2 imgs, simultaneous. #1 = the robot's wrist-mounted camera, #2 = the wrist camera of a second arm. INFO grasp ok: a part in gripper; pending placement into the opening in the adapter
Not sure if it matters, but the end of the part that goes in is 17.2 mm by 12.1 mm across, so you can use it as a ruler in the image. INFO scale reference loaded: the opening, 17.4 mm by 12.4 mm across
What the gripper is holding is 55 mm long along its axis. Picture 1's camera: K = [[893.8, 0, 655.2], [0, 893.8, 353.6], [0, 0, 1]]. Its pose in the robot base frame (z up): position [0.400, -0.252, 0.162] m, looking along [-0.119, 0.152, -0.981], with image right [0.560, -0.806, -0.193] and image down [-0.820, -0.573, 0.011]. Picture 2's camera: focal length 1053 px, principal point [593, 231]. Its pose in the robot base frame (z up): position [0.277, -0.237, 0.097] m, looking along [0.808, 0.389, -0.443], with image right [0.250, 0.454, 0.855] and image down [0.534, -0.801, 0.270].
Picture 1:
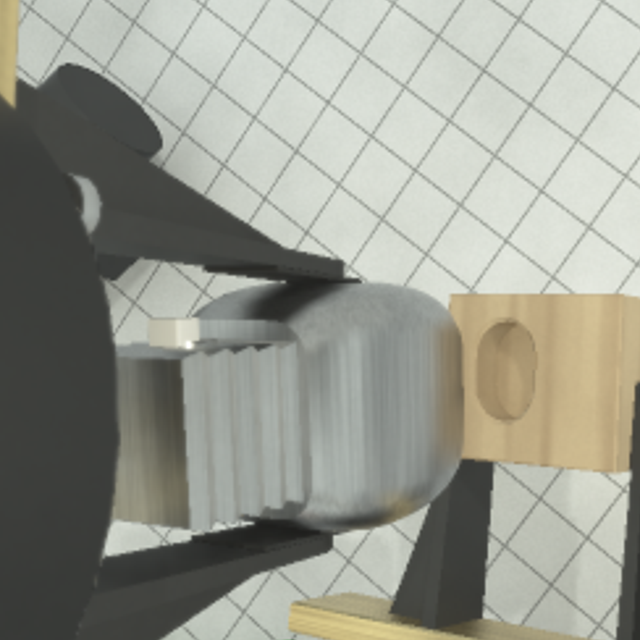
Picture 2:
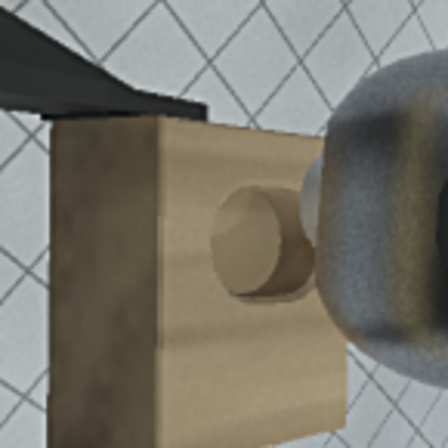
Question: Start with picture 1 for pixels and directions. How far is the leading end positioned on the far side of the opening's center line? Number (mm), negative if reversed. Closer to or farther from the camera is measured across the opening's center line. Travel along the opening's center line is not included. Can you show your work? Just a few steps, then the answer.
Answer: Picture 1: leading end at [430, 383], opening at [502, 371]
Picture 2: leading end at [358, 201], opening at [274, 241]
Let g be the gap along the axis, d the offset away from picture 1's camera, and s the offset downward in picture 1
s ≈ 2.1 mm
In picture 1 it looks 11.5 mm out along the axis: 0.59 g + 0.81 d - 0.01 s = 11.5
In picture 2 it looks 8.4 mm out along the axis: 0.74 g - 0.04 d - 0.67 s = 8.4
Solving: g = 13.5 mm, d = 4.4 mm
Answer: 4.4
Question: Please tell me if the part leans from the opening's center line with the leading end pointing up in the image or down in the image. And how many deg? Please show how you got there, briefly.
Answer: Leading end at [430, 383]
50 mm back along its center line: [163, 433]
If it were straight, that would be at [136, 383]
The difference has a component of 48.5 px down in the image
At about 8.91 px/mm, that's 48.5 / 8.91 = 5.4 mm
Its back end leans asin(5.4 / 50) = 6° that way, so its leading end points up in the image
Answer: Up, 6 deg
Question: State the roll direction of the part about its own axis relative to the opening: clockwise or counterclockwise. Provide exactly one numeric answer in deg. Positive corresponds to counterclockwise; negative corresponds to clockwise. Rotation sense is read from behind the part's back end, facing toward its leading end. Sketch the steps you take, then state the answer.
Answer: Across its leading end, its midline runs from [429, 333] to [431, 431]
Matched to the opening, that would run from [429, 333] to [431, 431]
So it's rolled about 0°
Answer: 0
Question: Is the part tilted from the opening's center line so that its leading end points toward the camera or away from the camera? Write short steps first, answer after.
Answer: If it were straight, the part would be seen about 40° from end-on
It's seen about 36° from end-on
Its back end leans 40 - 36 = 4° toward the camera, so its leading end points away from the camera
Answer: Away
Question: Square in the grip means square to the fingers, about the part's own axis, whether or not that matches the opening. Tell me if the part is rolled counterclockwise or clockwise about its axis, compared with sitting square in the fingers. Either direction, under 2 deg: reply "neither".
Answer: neither
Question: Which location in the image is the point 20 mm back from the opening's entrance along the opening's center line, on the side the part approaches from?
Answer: [425, 369]
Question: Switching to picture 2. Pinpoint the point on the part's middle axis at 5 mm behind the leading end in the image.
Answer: [394, 205]
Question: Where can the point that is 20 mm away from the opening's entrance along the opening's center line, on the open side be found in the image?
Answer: [421, 244]
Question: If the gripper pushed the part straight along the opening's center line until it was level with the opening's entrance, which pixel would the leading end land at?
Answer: [260, 201]
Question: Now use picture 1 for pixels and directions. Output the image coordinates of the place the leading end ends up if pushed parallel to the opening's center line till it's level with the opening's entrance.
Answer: [481, 382]
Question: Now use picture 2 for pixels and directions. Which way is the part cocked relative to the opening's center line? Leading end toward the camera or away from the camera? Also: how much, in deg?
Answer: Away, 6 deg
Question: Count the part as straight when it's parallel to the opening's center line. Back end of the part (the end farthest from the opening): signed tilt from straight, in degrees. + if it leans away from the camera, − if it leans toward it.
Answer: -6°
